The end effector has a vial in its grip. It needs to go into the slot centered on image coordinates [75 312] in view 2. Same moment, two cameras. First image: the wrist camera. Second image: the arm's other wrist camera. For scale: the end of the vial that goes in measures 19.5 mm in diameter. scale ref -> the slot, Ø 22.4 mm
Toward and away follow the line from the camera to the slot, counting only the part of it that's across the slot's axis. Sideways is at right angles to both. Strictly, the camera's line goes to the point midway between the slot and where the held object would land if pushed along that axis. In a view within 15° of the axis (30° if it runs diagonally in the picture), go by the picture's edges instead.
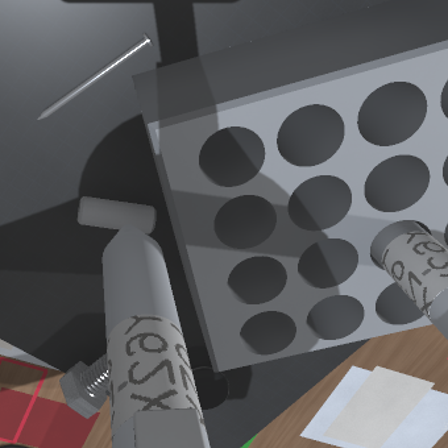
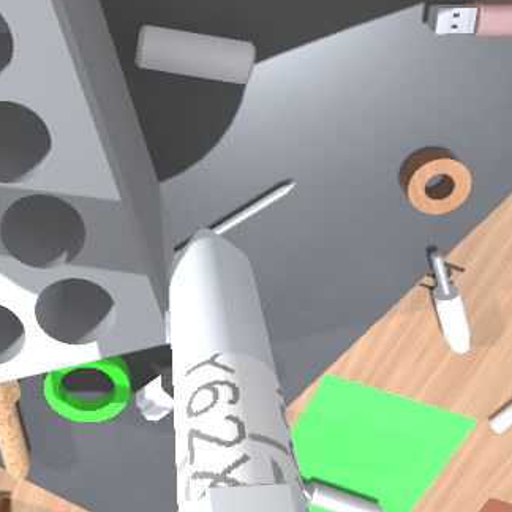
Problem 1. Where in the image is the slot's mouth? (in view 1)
x=231, y=157
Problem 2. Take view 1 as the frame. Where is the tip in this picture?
x=128, y=230
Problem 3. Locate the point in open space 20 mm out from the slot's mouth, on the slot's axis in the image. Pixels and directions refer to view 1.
x=249, y=183
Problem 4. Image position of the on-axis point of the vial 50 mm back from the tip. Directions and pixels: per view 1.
x=143, y=330
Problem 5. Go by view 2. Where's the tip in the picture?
x=205, y=236
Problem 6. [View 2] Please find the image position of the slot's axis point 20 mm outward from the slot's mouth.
x=67, y=362
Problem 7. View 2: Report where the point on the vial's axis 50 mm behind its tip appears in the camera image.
x=224, y=375
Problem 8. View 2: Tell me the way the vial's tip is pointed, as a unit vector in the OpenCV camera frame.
[0.01, -0.40, 0.92]
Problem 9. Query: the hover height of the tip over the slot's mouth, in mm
3.2 mm
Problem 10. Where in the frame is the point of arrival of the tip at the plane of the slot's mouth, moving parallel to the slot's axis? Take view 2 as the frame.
x=204, y=229
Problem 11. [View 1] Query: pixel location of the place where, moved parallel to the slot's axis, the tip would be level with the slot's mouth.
x=127, y=225
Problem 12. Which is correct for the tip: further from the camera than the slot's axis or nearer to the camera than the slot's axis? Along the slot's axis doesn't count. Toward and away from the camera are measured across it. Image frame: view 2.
Nearer
